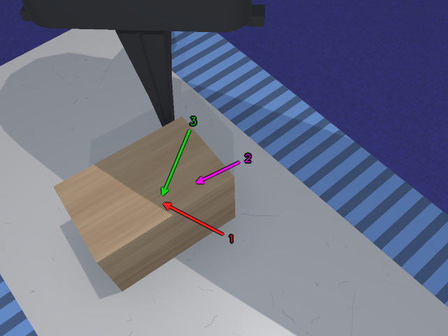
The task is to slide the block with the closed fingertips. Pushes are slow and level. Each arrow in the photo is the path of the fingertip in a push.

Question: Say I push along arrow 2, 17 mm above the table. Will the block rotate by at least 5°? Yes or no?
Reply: No
